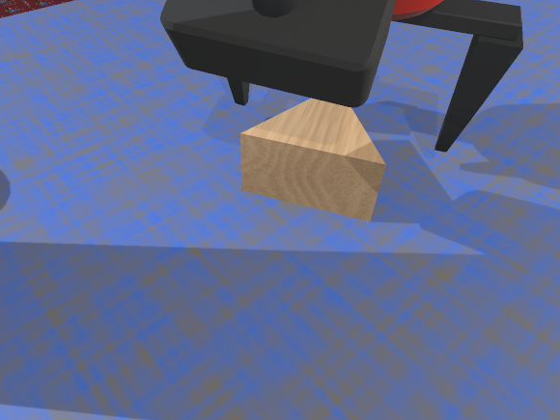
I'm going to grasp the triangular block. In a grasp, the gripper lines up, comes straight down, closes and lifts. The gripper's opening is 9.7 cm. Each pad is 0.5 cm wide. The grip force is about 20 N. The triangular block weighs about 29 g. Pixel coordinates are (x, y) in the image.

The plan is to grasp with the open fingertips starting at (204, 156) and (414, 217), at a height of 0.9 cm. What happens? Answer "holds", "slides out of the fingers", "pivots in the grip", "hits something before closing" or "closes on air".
holds
